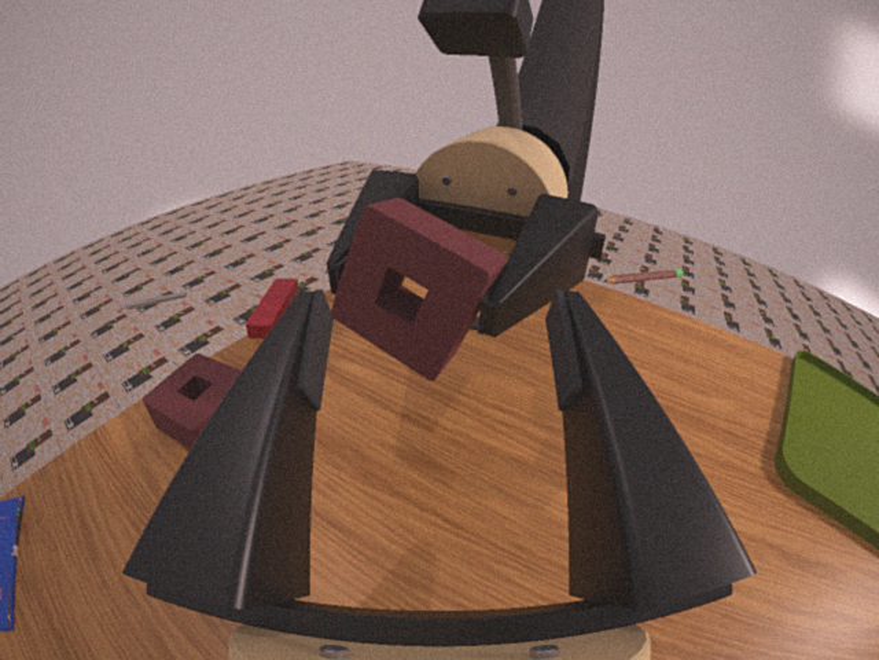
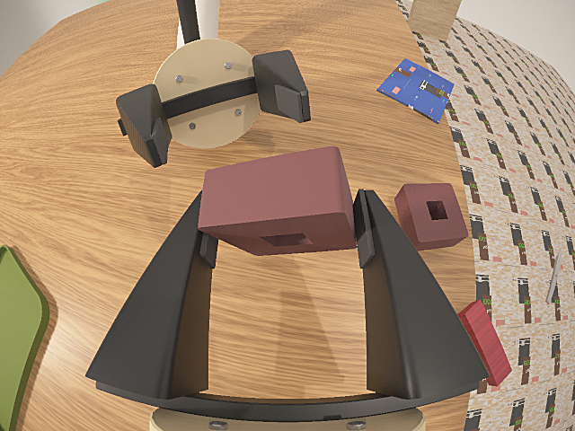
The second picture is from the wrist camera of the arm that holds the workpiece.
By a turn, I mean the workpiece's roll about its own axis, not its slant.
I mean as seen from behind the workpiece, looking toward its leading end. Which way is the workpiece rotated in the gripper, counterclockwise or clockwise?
Counterclockwise
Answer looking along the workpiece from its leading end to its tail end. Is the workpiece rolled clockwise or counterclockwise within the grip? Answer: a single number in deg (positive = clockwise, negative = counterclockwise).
19
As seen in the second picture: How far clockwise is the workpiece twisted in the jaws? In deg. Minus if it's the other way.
-19
